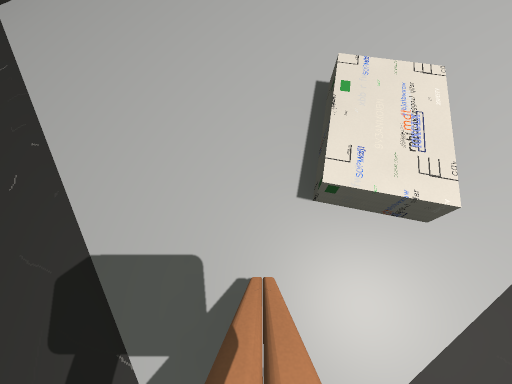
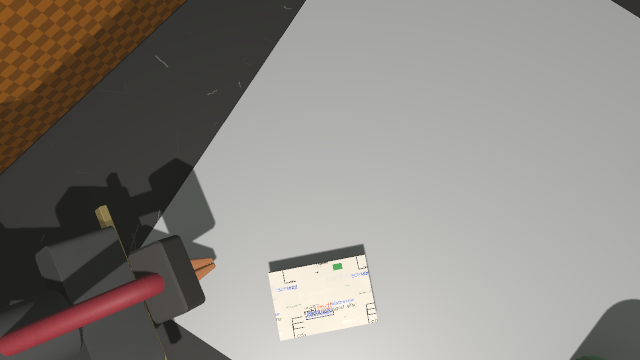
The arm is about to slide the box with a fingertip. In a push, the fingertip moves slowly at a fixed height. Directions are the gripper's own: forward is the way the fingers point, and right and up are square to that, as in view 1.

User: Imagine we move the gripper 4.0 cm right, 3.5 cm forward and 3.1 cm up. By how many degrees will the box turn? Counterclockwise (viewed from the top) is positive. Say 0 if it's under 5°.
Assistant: 0
